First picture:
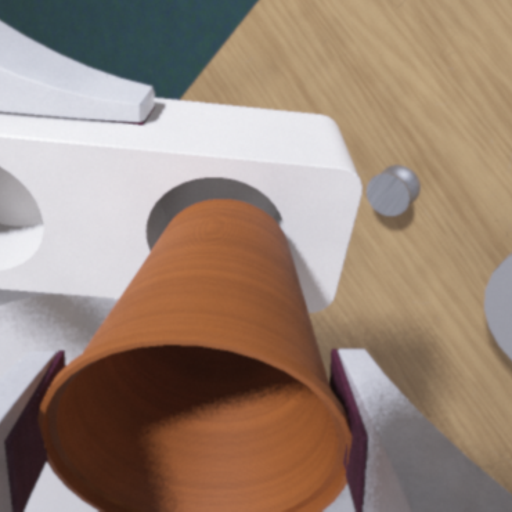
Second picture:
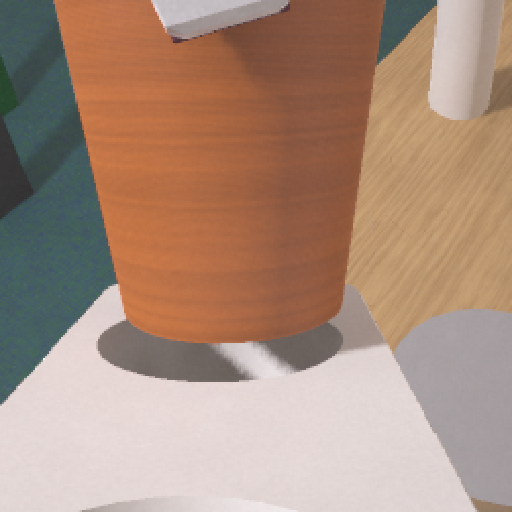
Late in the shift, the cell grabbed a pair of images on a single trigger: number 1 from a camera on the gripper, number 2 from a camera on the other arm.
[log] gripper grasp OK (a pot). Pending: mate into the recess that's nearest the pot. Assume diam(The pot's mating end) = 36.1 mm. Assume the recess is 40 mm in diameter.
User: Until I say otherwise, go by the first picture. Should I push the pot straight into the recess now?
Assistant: Not yet. Tilt the pot's tail end 3.5° to the right, pivoting on its tip. Move the pot 3.1 mm to the left and 2.1 mm toward the viewer. Then push it straight in.
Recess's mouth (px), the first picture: [215, 237]
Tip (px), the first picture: [225, 254]
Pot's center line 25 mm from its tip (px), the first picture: [215, 320]
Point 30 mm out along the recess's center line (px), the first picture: [208, 316]
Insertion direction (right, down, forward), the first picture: [0.00, -0.48, 0.88]
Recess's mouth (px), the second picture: [221, 336]
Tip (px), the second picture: [233, 302]
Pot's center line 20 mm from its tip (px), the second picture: [229, 186]
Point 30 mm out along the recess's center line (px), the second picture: [219, 154]
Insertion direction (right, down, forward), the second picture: [0.00, 0.99, 0.13]
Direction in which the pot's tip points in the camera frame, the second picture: [0.03, 0.98, 0.19]
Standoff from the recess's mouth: 4.8 mm
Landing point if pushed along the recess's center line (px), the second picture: [234, 330]
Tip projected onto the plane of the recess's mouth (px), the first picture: [226, 243]
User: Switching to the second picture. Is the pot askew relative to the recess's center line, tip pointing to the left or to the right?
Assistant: Right
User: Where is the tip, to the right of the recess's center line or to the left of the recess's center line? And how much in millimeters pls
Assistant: 2.2 mm right
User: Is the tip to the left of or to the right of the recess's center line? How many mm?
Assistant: 2.2 mm right
